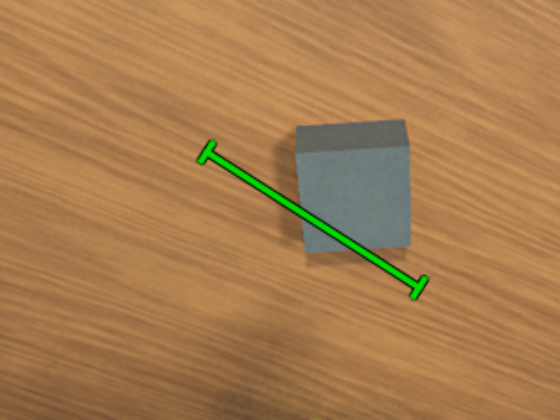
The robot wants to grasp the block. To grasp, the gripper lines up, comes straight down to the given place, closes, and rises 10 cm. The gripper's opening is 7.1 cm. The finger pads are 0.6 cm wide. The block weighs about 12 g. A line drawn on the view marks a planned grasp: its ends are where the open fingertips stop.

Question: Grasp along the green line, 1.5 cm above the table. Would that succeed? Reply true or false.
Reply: false
